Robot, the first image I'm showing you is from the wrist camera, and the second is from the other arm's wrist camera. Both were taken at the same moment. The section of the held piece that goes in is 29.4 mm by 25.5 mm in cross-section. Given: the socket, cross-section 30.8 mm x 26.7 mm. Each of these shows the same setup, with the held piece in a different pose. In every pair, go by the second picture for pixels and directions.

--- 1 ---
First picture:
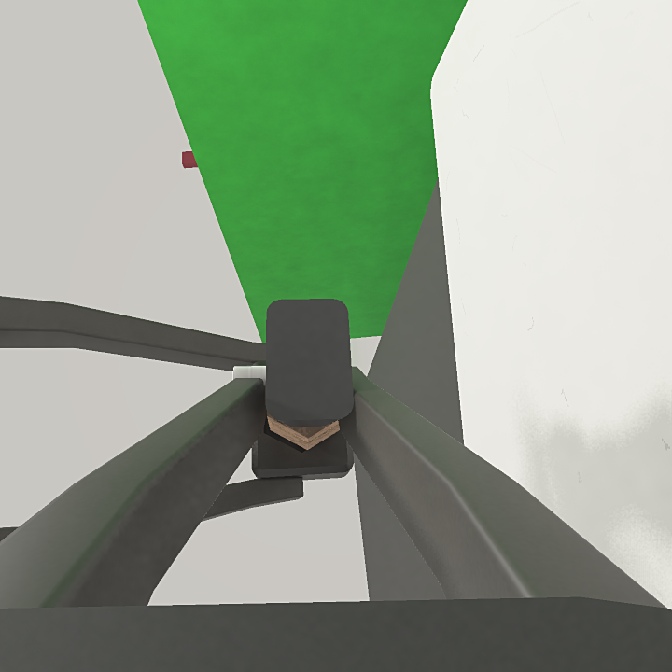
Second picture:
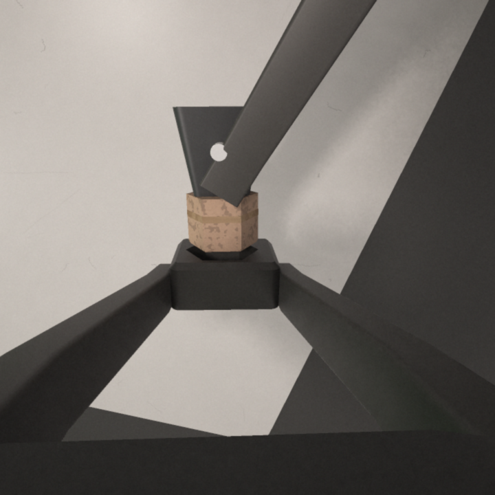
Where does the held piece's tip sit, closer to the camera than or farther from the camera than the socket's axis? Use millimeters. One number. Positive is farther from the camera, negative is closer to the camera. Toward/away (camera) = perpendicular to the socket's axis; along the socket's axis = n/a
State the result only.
2.1

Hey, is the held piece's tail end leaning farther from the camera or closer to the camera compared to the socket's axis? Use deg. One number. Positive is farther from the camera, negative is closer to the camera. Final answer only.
0.1

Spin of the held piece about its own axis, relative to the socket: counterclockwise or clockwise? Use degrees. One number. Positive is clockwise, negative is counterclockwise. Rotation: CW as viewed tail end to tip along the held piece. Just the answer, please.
1.4

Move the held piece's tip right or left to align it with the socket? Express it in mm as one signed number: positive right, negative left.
-0.6

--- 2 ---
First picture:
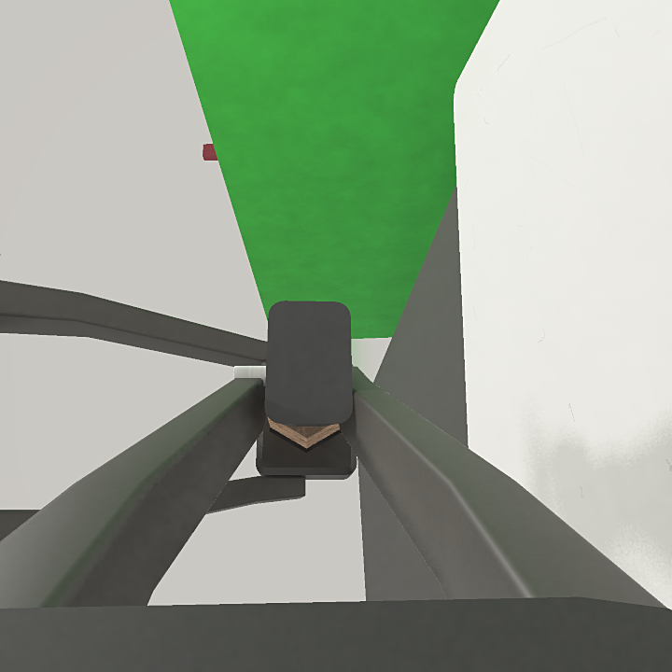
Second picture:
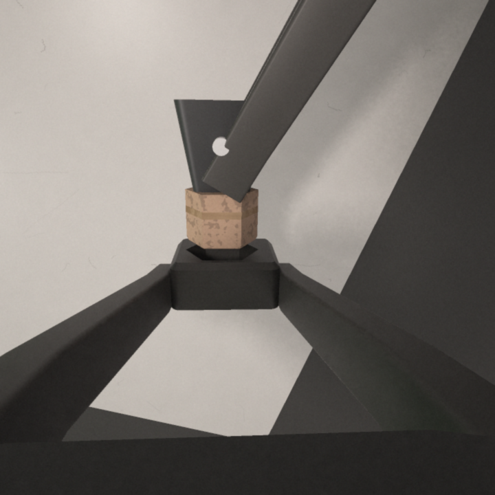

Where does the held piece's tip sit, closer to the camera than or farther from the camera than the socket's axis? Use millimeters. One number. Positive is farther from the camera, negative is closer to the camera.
0.0

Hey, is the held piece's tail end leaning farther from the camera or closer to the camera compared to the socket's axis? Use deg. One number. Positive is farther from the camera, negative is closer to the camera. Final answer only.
0.0

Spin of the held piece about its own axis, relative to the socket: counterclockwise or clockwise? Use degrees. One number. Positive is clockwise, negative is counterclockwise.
0.0

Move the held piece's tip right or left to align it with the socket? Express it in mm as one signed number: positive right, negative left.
0.0

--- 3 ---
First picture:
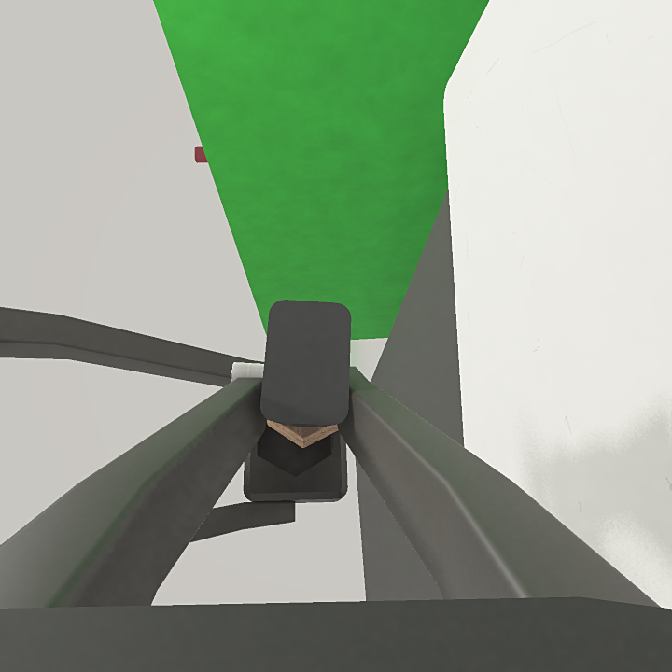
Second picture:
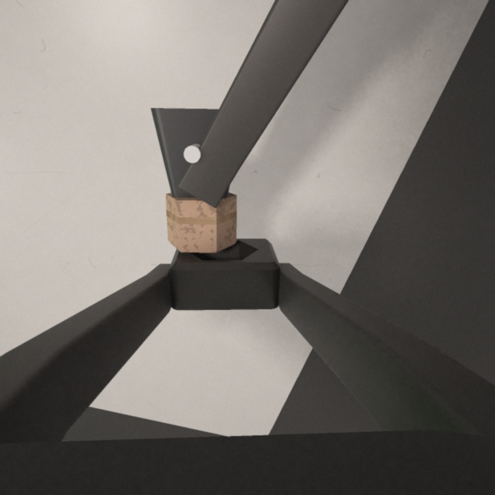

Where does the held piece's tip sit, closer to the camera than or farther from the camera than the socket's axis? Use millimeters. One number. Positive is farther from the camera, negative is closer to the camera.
4.0

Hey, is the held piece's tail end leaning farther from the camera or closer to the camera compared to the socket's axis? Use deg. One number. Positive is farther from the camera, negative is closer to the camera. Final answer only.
0.0

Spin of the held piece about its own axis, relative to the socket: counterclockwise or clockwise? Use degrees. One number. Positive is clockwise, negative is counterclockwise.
4.0

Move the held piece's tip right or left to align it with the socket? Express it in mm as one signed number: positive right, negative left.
8.5

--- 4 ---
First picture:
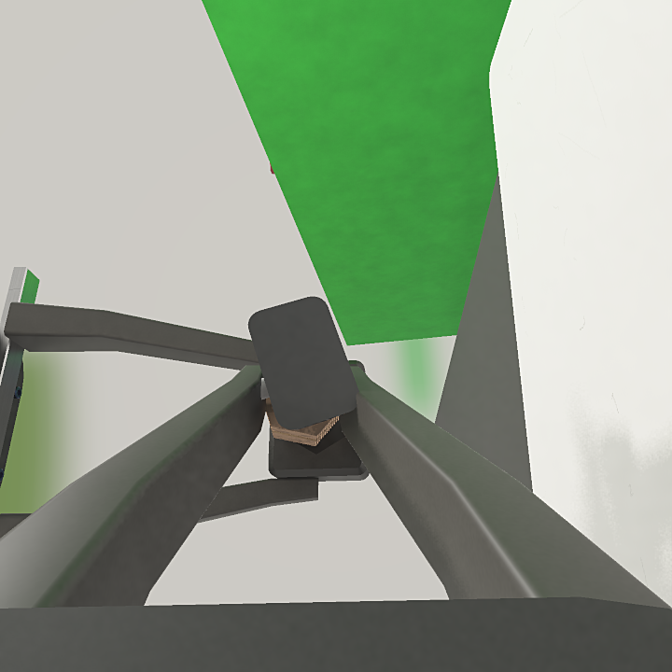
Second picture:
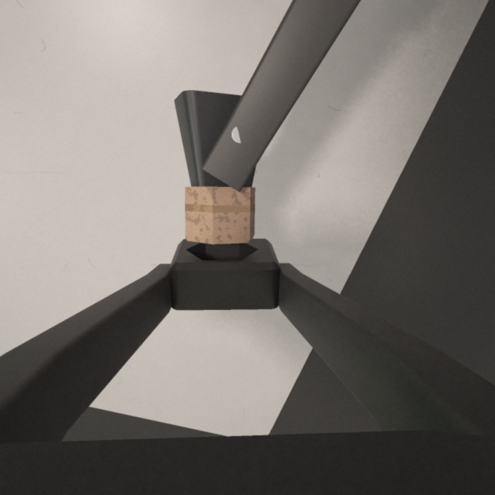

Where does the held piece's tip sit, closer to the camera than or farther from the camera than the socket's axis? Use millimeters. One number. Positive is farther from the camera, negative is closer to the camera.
-4.3

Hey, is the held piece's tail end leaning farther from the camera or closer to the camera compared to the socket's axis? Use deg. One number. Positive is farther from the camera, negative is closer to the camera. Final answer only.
9.5

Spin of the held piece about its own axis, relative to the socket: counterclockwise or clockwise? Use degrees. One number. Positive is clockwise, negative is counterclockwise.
-18.4

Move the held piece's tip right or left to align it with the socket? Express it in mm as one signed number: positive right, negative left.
0.4
